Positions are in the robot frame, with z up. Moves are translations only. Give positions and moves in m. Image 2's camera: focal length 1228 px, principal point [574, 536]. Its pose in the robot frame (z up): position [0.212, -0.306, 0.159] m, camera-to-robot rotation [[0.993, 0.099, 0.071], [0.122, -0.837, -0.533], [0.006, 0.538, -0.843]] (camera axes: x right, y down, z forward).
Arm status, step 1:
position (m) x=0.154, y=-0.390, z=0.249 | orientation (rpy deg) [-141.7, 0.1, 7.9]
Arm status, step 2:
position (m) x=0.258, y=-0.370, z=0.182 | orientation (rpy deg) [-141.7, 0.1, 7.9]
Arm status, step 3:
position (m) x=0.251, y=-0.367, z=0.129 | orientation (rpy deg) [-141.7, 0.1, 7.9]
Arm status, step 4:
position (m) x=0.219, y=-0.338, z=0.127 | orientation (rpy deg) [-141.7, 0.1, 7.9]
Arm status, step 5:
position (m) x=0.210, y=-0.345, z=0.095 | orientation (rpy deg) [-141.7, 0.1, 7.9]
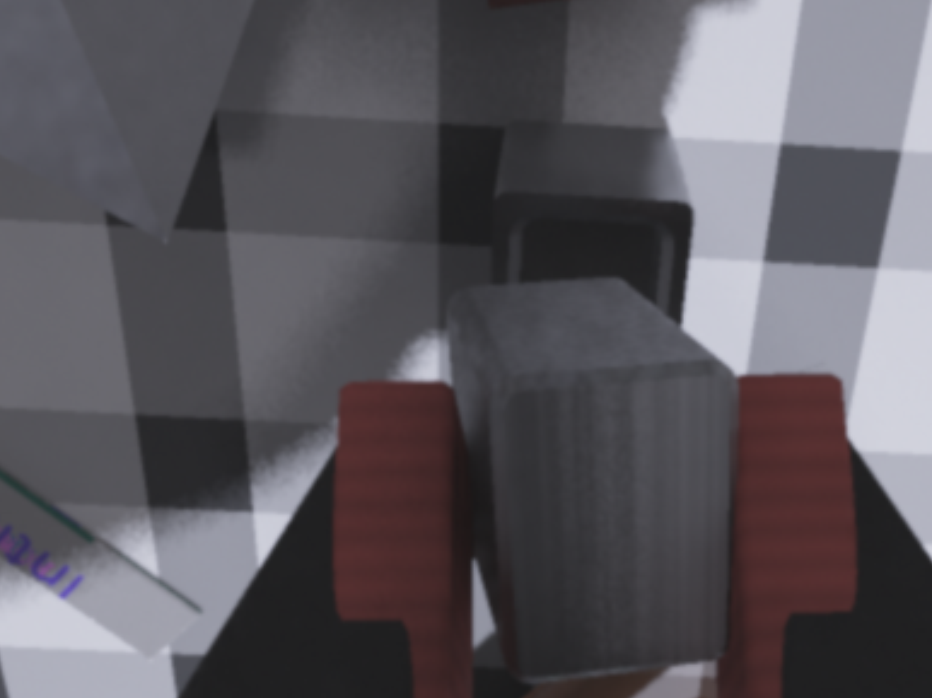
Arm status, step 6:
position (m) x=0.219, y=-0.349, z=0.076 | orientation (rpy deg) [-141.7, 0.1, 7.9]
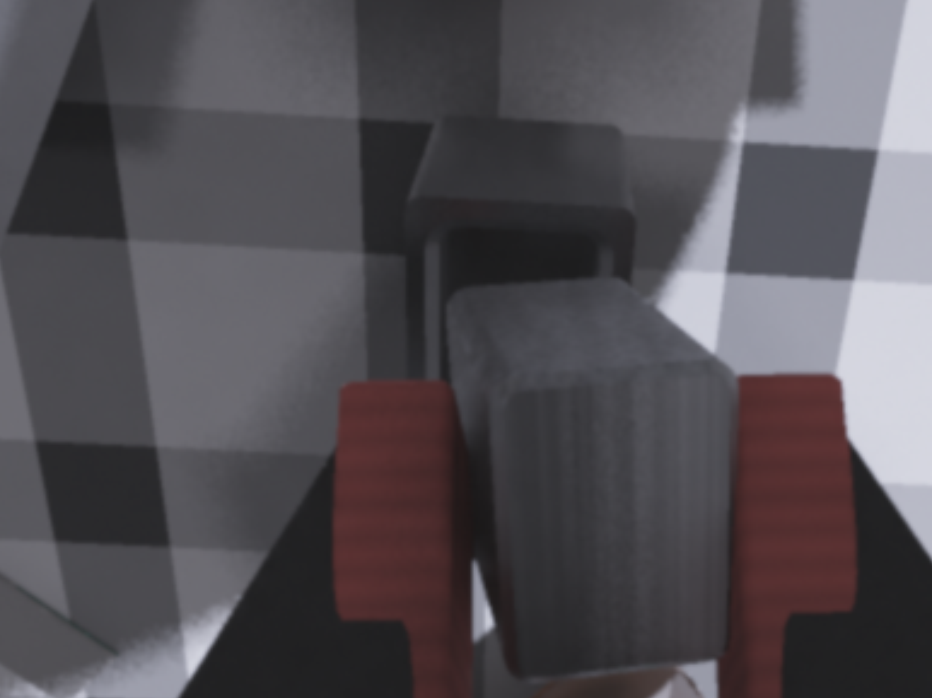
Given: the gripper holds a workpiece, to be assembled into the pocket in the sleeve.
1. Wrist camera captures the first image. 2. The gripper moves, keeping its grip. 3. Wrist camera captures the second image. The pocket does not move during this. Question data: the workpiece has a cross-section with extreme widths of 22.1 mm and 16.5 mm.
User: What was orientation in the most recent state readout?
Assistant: [-141.7, 0.1, 7.9]
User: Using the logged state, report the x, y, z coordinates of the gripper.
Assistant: x=0.219, y=-0.349, z=0.076
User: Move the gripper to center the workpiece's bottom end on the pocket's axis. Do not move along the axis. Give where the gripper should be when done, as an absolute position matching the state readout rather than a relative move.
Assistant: x=0.216, y=-0.354, z=0.076
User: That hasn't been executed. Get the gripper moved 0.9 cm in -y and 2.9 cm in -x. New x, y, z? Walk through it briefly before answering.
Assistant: Now at x=0.219, y=-0.349, z=0.076
Move by x=-0.029, y=-0.009, z=0.000
x: 0.219 - 0.029 = 0.190
y: -0.349 - 0.009 = -0.358
z: 0.076 + 0.000 = 0.076
Answer: x=0.190, y=-0.358, z=0.076
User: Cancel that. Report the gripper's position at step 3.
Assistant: x=0.251, y=-0.367, z=0.129
